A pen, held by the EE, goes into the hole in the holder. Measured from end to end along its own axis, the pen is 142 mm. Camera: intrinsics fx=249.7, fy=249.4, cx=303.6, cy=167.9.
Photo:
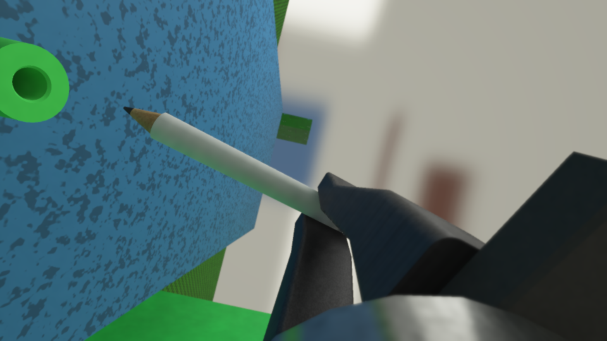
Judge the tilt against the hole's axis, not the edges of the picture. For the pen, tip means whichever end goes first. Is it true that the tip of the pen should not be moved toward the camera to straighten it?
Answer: Yes
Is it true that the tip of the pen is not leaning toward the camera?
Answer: No
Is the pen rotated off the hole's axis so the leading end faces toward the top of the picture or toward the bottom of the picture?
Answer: Up
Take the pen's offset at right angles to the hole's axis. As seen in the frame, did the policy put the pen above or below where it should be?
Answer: Below
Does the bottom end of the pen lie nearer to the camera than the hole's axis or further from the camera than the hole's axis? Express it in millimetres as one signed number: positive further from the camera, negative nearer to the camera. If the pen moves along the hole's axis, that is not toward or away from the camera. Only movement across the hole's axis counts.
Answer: 0.4
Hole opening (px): x=33, y=84
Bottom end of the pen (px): x=124, y=107
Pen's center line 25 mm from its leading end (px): x=195, y=143
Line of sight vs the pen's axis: 63 deg
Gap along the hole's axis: 30.2 mm
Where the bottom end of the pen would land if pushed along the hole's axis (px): x=33, y=87
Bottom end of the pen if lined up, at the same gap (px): x=123, y=105
